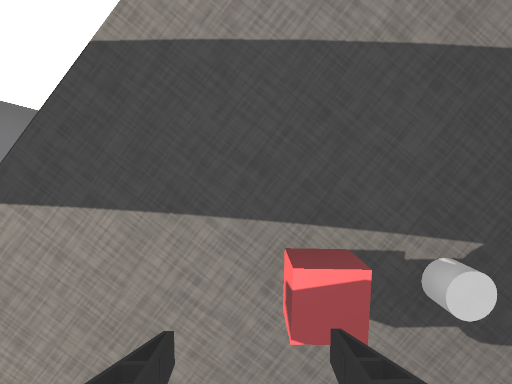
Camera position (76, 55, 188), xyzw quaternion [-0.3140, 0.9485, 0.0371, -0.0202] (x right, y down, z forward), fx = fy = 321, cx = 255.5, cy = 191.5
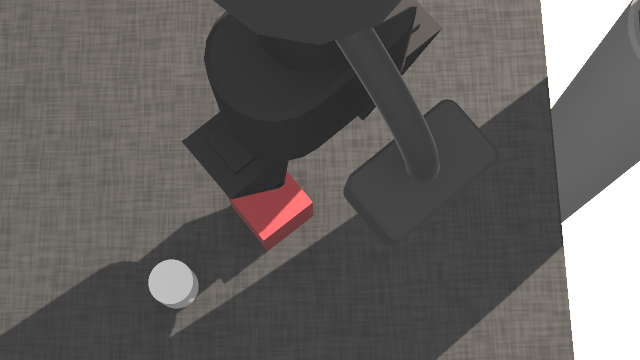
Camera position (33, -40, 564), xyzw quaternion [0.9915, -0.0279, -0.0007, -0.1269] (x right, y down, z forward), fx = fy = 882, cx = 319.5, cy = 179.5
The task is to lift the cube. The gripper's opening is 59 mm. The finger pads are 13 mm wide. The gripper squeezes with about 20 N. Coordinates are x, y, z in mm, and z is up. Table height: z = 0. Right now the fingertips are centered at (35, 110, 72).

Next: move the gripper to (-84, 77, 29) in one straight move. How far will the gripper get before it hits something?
All the way
